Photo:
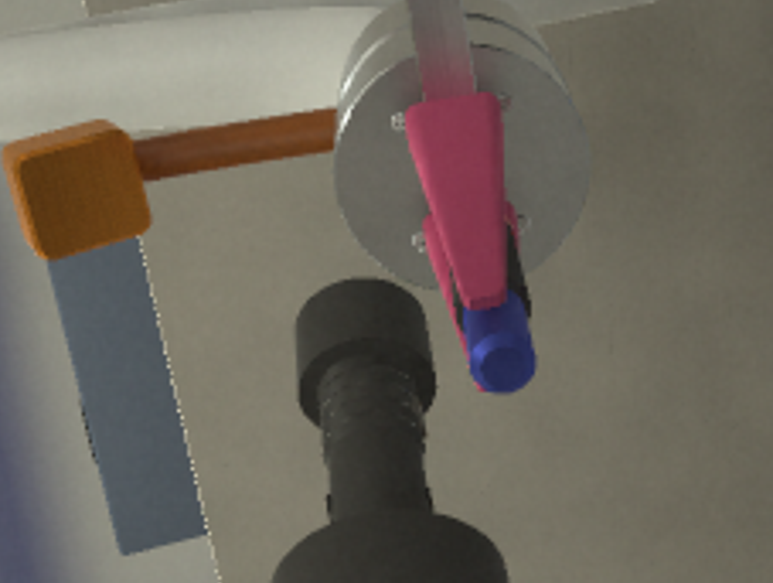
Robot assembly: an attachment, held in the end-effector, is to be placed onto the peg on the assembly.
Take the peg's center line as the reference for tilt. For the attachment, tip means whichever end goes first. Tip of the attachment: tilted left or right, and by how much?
Left by 3°

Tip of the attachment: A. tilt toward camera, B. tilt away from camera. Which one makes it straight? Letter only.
B

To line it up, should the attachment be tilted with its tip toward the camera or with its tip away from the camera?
Tilt it 18° with its tip away from the camera.

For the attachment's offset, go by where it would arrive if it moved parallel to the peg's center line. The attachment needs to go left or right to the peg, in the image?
Right

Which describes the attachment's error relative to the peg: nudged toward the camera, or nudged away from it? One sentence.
It's nudged toward the camera.

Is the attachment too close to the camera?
Yes.

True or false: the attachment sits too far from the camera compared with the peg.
False
